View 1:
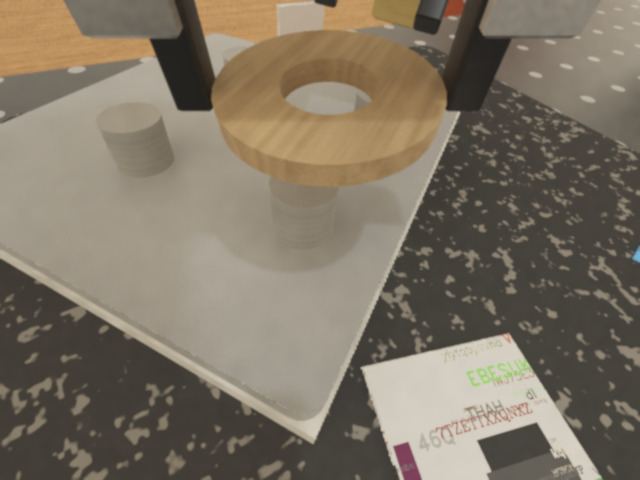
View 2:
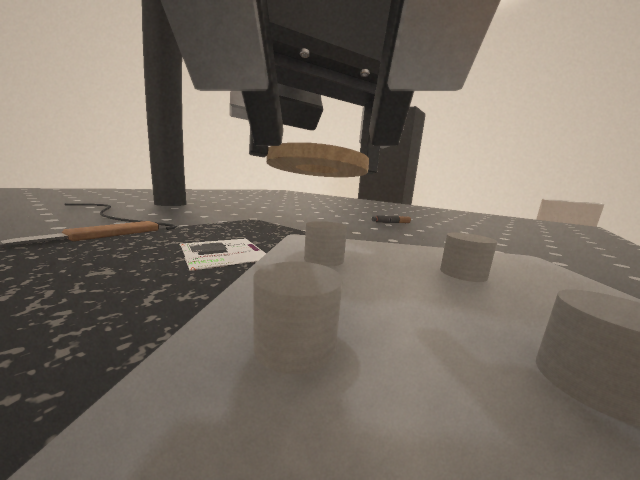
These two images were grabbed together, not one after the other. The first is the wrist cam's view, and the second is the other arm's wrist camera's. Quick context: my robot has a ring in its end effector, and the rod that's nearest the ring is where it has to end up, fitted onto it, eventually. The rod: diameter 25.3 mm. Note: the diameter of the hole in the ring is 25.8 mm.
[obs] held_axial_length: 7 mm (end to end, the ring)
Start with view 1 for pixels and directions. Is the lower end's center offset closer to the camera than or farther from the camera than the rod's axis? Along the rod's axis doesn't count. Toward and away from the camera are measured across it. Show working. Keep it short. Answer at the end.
View 1: lower end at [328, 107], rod at [304, 183]
View 2: lower end at [317, 169], rod at [326, 225]
Let g be the gap along the axis, d the offset away from view 1's camera, and s the offset to the right in view 1
s ≈ 6.0 mm
In view 1 it looks 20.9 mm out along the axis: 0.77 g + 0.63 d - 0.02 s = 20.9
In view 2 it looks 32.9 mm out along the axis: 0.98 g - 0.17 d - 0.06 s = 32.9
Solving: g = 32.8 mm, d = -6.7 mm
So: closer

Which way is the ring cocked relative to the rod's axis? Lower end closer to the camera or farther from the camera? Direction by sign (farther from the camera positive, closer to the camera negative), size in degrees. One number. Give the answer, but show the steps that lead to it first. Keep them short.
If it were straight, the ring would be seen about 63° from end-on
It's seen about 56° from end-on
Its back end leans 63 - 56 = 7° closer to the camera, so its lower end points farther from the camera
So: 7

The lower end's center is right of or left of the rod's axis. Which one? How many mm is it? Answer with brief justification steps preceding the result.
Lower end at [328, 107], rod at [304, 183]
Gap along the axis ≈ 32.7 mm
Pushed straight on, it lands at [319, 196]
Its miss has a component of 16.7 px right
Scale that way ≈ 2.8 px/mm
Offset = 16.7 / 2.8 = 6.0 mm
So: right, 6.0 mm

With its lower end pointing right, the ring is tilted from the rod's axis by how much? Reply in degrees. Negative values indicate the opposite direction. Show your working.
Lower end at [328, 107]
10 mm back along its center line: [329, 72]
If it were straight, that would be at [331, 70]
The difference has a component of 2.6 px left
At about 3.96 px/mm, that's 2.6 / 3.96 = 0.7 mm
Its back end leans asin(0.7 / 10) = 4° that way, so its lower end points right
So: 4
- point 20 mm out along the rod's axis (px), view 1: [306, 134]
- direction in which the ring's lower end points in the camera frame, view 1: [0.00, 0.56, 0.83]
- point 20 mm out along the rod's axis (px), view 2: [328, 191]
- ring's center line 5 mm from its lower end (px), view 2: [318, 160]
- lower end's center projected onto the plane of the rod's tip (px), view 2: [314, 222]

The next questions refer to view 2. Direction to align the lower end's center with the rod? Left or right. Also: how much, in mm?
right, 7.8 mm

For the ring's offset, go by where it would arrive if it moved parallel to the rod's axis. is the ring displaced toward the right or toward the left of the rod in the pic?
toward the left
